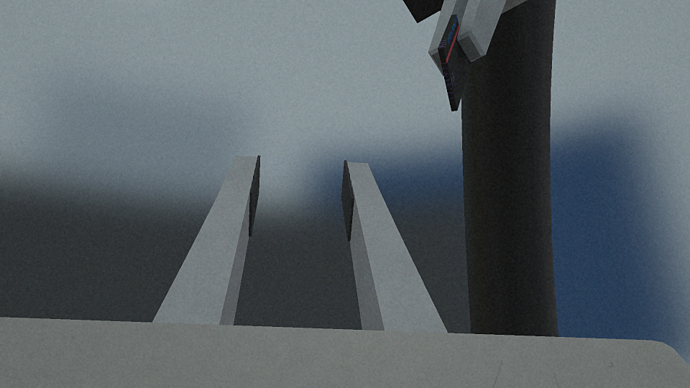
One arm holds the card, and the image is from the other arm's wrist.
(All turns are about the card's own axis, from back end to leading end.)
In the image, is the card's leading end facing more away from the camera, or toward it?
Toward

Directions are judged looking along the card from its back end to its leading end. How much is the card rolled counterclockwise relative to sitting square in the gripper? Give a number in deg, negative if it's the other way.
19
